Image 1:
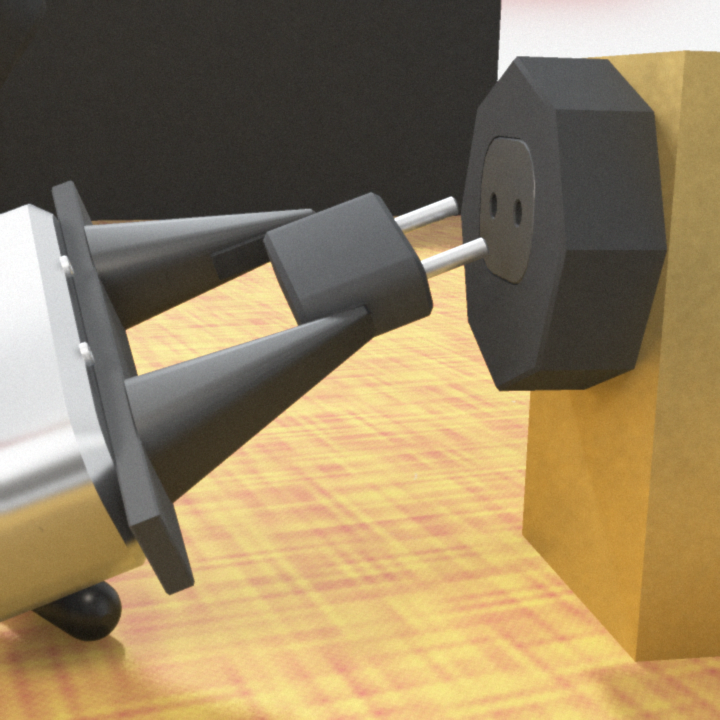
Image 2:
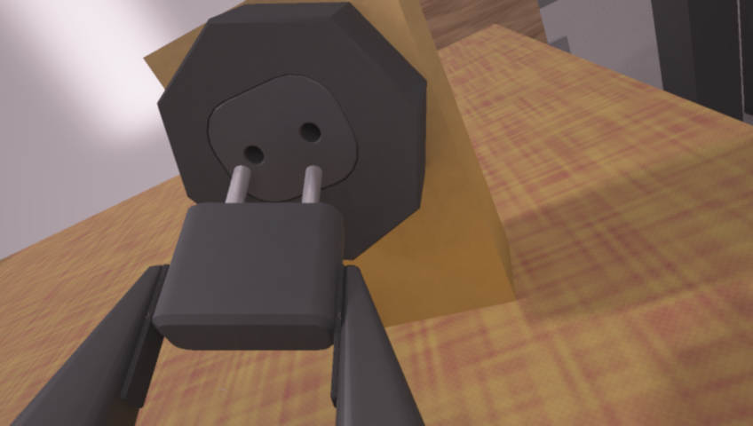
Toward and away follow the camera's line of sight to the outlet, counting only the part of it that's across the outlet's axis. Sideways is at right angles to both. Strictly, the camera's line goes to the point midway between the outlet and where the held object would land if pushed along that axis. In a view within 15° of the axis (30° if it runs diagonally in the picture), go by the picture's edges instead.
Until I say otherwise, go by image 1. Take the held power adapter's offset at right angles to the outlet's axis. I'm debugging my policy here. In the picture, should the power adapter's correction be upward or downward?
Upward
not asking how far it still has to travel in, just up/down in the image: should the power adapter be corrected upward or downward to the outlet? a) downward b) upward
b
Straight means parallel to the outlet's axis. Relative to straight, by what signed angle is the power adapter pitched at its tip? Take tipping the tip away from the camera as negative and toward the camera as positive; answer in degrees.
+3°
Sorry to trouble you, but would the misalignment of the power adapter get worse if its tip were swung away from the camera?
No
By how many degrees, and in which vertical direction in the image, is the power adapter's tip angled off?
21° up
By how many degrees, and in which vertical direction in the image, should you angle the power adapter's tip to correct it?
21° down
